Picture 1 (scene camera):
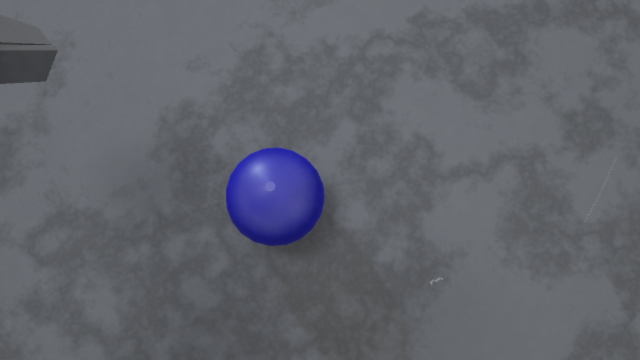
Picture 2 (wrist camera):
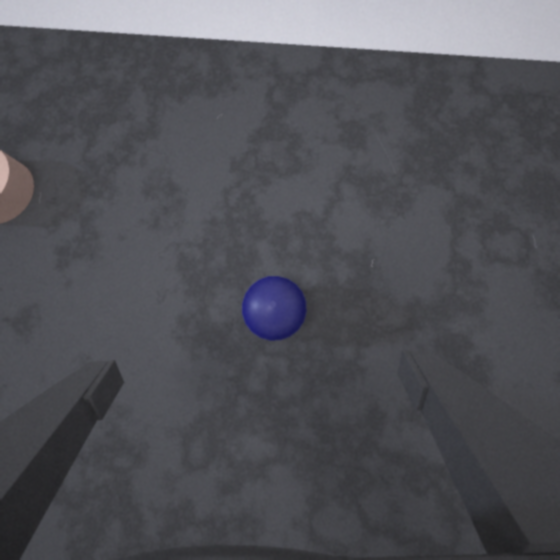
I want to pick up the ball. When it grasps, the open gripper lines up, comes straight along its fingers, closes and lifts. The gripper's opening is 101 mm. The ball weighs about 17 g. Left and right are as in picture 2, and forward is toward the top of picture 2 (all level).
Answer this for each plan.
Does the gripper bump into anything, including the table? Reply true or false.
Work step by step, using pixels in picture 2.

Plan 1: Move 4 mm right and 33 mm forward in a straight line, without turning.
Path of the gripper's tip: (259, 365) to (269, 277)
Height above the table: 79 mm to 79 mm
Nothing is in the way.
Answer: false
